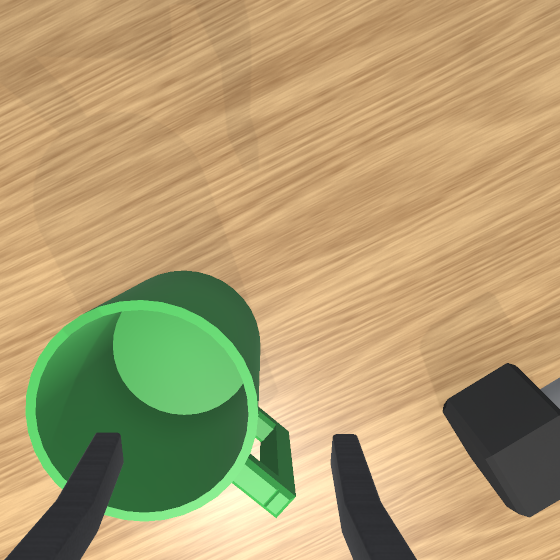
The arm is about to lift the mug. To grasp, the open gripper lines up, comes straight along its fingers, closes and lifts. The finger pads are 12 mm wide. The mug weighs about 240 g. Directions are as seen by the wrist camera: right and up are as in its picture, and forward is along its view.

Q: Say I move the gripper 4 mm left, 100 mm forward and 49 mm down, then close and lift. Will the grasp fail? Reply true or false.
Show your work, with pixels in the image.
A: Open fingertips: (178, 479) and (304, 479)
Their height above the table: 30 mm
Way in: clear.
Between the pads: nothing. They close 7 mm to the side of it.
Answer: true
